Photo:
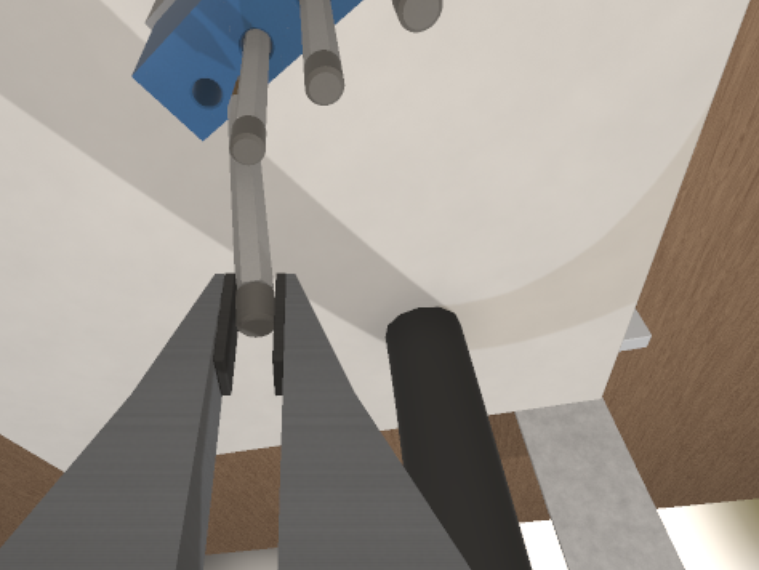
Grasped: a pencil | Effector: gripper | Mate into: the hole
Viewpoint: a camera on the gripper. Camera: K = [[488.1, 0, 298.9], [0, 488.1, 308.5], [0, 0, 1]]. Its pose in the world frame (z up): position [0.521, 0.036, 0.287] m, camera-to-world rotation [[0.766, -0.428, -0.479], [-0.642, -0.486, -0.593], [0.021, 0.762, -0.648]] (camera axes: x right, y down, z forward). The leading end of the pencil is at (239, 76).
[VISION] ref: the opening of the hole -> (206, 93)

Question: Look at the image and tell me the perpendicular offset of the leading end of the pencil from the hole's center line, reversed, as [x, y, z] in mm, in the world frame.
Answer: [-14.5, 2.7, 0.0]
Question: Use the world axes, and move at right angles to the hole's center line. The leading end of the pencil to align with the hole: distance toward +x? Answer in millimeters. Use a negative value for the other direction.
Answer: -14.5
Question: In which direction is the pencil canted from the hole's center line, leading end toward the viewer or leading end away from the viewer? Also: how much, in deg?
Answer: Toward, 3 degrees
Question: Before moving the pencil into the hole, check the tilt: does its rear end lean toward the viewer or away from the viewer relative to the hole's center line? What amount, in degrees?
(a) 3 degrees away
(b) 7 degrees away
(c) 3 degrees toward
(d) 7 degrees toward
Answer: a
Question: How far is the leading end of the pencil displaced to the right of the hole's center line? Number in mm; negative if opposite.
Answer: 10.3
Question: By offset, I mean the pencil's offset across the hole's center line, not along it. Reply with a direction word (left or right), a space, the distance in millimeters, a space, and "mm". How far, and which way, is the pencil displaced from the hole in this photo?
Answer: right 10.3 mm
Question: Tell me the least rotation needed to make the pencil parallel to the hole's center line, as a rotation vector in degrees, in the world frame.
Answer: [-7, -1, 0]
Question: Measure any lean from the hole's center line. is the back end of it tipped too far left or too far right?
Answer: right
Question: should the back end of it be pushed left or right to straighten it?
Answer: left
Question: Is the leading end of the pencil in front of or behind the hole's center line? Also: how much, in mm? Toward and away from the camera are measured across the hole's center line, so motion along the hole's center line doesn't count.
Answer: In front, 10.6 mm
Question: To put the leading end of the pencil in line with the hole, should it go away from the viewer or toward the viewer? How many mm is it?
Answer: Away, 10.6 mm
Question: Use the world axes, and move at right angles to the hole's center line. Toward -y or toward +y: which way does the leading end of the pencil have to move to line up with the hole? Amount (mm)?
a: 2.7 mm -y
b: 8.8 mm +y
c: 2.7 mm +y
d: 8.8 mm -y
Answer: c
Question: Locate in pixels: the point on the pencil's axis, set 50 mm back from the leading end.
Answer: (245, 165)
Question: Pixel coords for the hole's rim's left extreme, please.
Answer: (192, 89)
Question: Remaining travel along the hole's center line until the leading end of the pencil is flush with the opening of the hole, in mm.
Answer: 2.5 mm
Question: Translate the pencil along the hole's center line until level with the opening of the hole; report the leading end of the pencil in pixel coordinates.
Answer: (239, 73)
